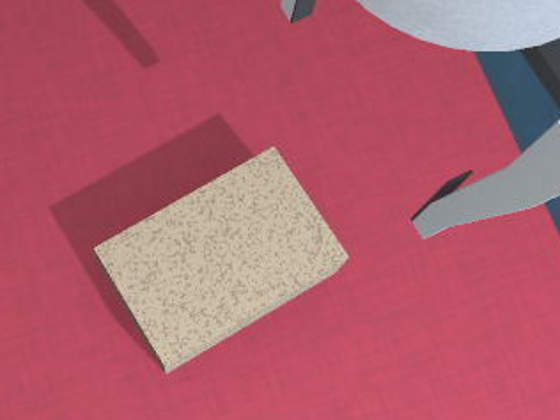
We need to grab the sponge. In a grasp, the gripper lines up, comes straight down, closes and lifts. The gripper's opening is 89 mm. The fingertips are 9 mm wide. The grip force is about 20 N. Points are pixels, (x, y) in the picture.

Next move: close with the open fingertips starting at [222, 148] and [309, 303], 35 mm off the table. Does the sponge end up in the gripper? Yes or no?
No
